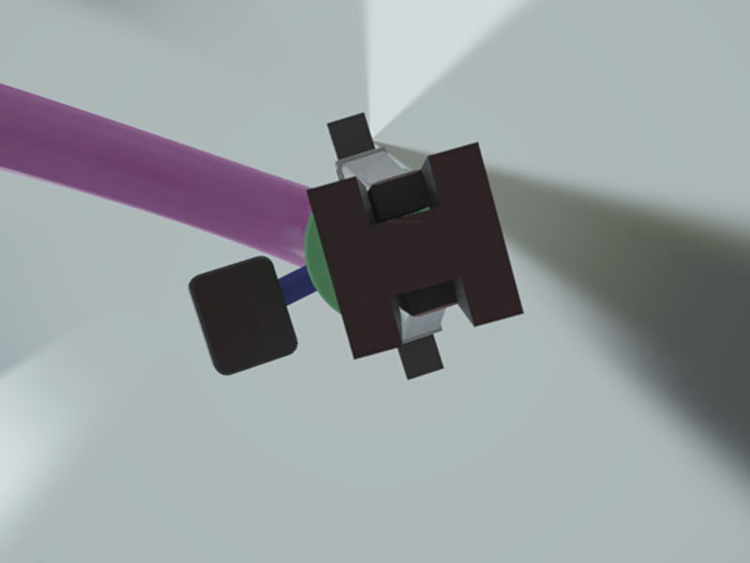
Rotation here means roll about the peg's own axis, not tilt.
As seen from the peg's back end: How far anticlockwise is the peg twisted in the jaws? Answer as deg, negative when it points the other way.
2
